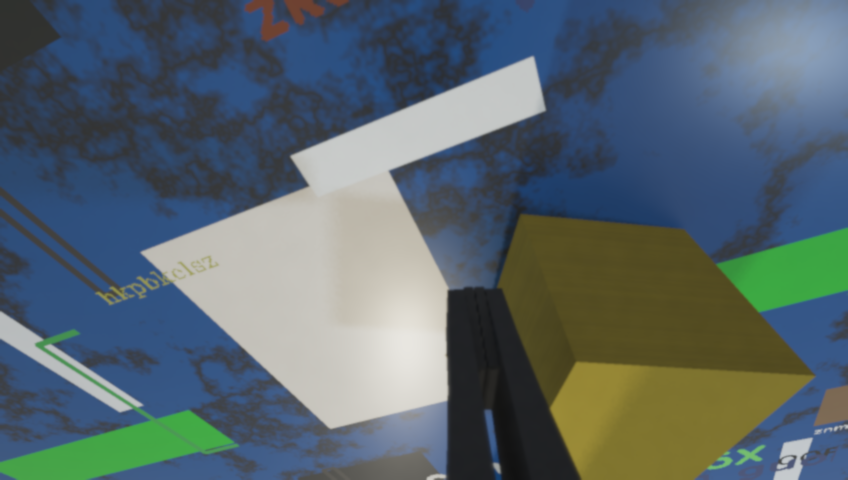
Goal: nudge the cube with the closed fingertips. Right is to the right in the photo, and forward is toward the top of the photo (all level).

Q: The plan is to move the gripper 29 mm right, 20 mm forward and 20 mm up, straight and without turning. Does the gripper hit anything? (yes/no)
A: no

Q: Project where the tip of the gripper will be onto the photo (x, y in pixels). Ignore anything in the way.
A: [654, 308]

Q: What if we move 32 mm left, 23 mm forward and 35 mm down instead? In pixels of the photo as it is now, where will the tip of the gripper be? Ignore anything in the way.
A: [348, 156]

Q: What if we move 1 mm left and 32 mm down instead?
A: [456, 231]

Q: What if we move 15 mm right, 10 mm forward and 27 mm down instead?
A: [515, 212]

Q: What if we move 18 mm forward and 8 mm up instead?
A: [482, 276]
